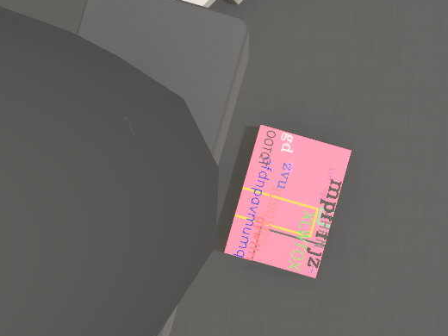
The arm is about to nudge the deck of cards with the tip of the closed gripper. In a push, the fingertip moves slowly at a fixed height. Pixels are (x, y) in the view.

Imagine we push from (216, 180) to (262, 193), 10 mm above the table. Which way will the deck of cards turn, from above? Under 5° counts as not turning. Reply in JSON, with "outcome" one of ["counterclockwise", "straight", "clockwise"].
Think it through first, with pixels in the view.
In the view, it goes mostly right.
The center of mass is at (286, 200).
The push's line passes through the center of mass.
Pushing right, through the center of mass, slides it with almost no turn.
Answer: {"outcome": "straight"}
